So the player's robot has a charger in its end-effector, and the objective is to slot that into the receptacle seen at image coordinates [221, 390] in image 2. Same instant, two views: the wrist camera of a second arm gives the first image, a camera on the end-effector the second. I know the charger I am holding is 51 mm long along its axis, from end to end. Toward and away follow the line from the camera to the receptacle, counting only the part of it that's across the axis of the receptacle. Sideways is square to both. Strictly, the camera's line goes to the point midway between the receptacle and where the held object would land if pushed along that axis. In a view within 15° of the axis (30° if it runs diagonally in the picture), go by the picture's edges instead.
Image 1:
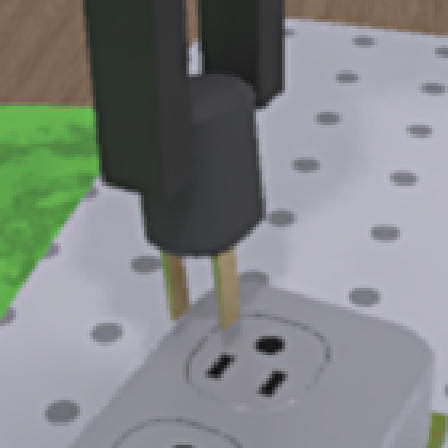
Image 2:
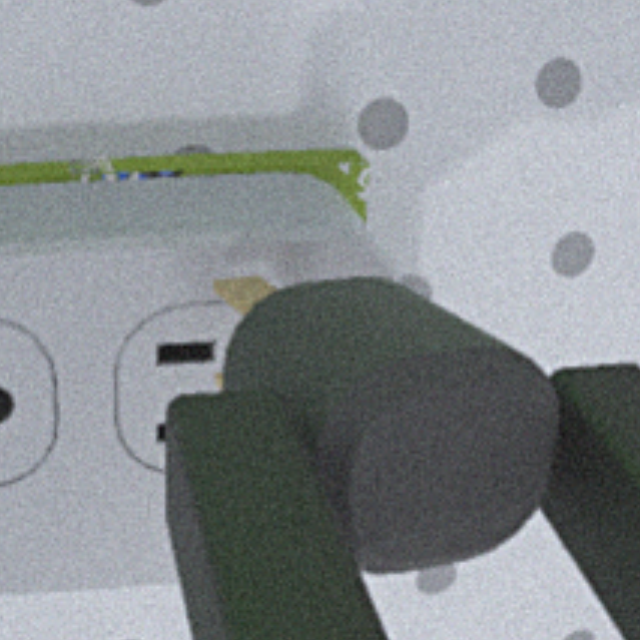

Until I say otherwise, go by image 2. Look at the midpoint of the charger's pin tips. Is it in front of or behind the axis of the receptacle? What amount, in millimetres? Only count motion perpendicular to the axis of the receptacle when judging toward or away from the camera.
in front, 9.8 mm
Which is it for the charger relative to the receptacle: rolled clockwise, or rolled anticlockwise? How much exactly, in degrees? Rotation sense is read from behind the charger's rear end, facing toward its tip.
0°
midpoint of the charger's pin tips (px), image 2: [272, 325]
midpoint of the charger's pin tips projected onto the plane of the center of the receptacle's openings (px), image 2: [263, 306]
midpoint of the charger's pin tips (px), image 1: [217, 309]
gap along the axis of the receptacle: 5.8 mm
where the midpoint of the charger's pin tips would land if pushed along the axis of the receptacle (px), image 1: [218, 329]
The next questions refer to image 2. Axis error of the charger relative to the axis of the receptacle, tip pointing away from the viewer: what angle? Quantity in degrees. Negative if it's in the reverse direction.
+6
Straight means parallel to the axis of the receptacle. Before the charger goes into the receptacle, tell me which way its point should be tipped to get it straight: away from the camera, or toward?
Toward
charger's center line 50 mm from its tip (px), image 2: [450, 470]
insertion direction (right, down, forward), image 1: [-0.01, 0.71, 0.70]
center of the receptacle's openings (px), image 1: [257, 360]
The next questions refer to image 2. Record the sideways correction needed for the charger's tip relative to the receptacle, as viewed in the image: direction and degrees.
Right, 10°
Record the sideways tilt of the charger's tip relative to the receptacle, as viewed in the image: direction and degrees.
Left, 10°
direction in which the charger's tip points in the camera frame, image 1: [0.08, 0.83, 0.55]
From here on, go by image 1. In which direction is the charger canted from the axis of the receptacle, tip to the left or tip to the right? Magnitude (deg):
right, 4°
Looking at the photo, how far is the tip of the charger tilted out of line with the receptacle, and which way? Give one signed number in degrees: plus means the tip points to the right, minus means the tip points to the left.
4°
